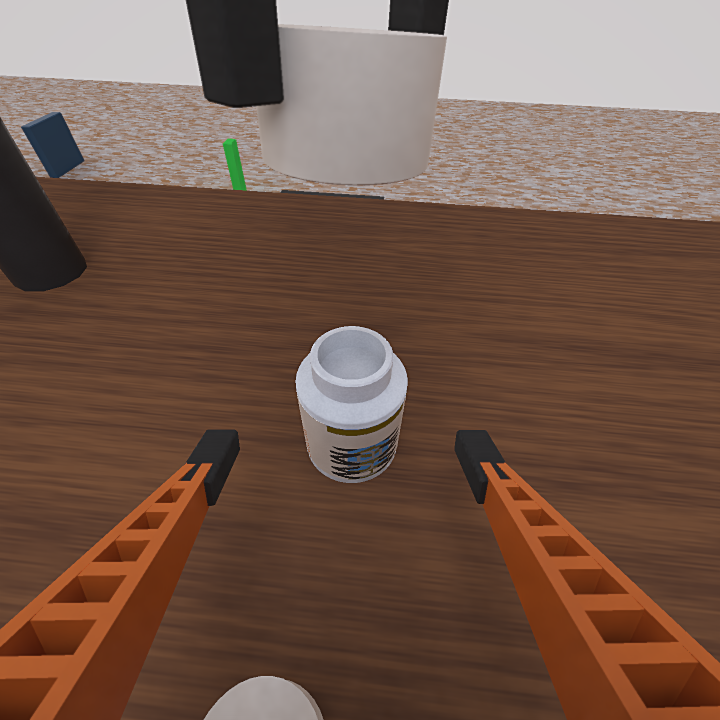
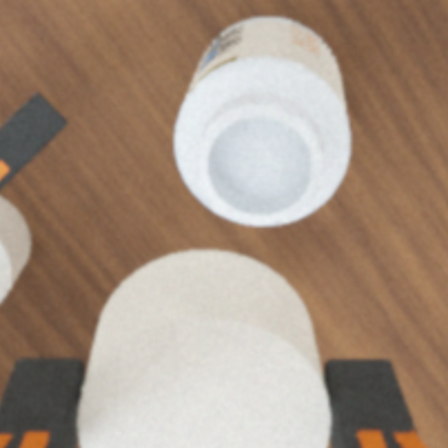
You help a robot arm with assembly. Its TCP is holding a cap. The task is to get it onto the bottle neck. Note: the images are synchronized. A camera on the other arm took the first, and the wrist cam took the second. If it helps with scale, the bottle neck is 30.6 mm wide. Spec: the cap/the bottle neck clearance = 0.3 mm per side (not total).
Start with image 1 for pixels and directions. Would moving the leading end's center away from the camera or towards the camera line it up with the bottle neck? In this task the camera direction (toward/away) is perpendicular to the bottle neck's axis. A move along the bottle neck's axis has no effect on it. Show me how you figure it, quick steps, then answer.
Image 1: leading end at (346, 159), bottle neck at (351, 353)
Image 2: leading end at (205, 347), bottle neck at (259, 167)
Let g be the gap along the axis, d the offset away from image 1's camera, and s the offset to the right in image 1
s ≈ -1.0 mm
In image 1 it looks 42.0 mm out along the axis: 0.69 g + 0.73 d = 42.0
In image 2 it looks 30.1 mm out along the axis: 0.38 g - 0.68 d + 0.63 s = 30.1
Solving: g = 68.3 mm, d = -7.0 mm
Answer: Away

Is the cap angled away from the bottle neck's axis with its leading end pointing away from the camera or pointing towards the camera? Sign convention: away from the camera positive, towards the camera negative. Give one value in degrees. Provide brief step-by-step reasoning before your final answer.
If it were straight, the cap would be seen about 70° from end-on
It's seen about 76° from end-on
Its rear end leans 76 - 70 = 6° away from the camera, so its leading end points towards the camera
Answer: -6

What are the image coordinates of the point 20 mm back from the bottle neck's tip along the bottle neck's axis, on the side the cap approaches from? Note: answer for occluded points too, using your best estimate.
(351, 311)

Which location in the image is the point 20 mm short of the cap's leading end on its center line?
(348, 37)

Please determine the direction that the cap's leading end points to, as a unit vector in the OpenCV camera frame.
[-0.05, 0.74, 0.68]

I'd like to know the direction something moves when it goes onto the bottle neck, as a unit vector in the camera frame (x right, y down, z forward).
[-0.02, 0.66, 0.75]

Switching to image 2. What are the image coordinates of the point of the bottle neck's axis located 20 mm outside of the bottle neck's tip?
(255, 202)

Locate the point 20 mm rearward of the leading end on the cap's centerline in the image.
(204, 423)

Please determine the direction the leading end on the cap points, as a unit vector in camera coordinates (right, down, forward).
[-0.03, -0.39, 0.92]

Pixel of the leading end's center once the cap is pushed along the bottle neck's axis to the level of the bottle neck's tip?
(234, 182)

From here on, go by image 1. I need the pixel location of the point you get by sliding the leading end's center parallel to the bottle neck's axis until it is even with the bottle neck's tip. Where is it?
(349, 368)

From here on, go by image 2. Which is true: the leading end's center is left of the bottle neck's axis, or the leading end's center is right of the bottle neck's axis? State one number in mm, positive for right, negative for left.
-5.4
